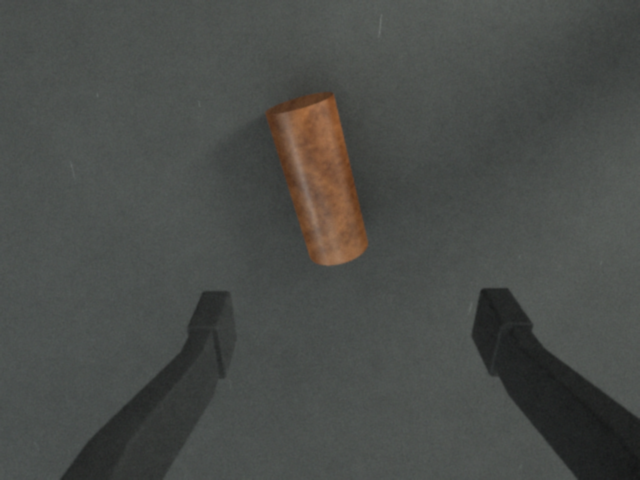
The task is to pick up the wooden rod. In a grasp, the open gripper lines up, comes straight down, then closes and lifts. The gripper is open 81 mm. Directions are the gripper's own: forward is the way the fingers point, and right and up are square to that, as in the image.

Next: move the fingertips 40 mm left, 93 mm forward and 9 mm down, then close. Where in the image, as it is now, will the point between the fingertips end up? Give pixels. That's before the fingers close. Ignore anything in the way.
(268, 220)

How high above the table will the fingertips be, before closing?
21 mm

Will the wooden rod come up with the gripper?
No.

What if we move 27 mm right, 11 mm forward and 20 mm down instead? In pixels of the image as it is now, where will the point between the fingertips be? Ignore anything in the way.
(421, 337)

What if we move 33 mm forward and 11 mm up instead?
(349, 239)
